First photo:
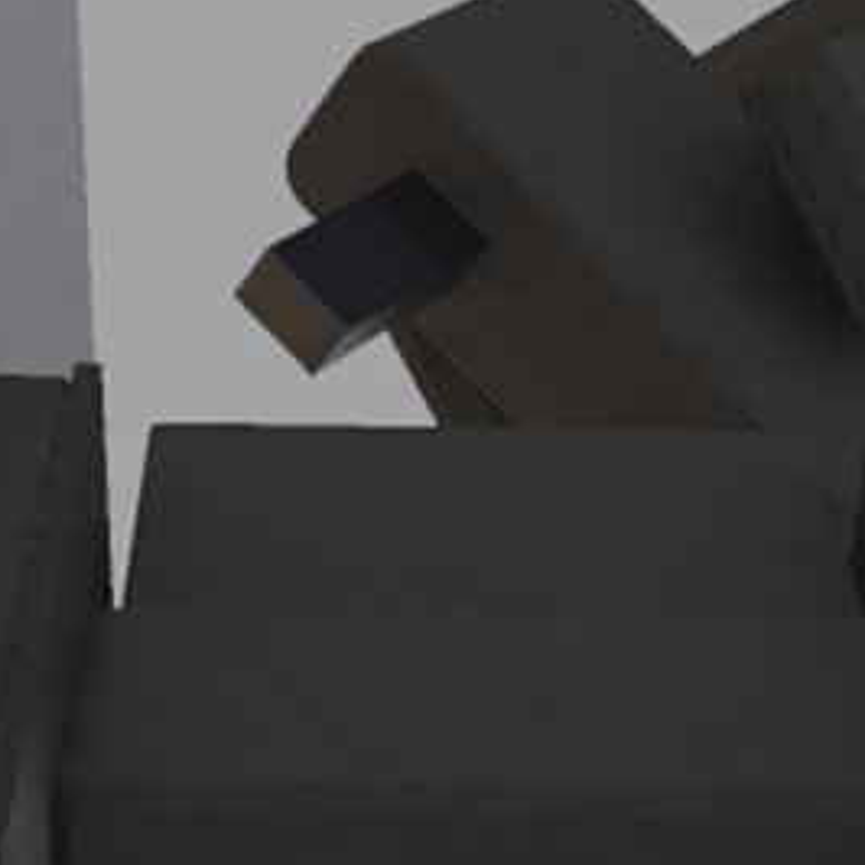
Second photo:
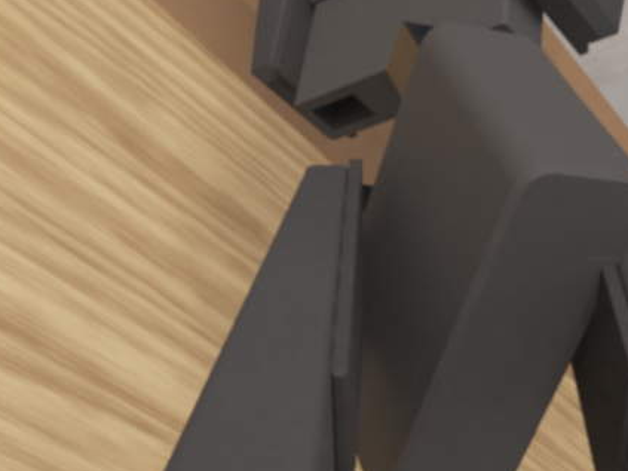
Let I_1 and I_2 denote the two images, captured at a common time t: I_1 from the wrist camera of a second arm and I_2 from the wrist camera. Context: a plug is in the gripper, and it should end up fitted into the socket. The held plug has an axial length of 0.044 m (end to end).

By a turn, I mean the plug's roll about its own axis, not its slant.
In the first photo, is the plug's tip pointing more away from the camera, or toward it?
toward

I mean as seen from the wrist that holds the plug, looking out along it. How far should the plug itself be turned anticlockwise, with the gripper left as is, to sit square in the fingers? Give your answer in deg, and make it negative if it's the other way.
+17
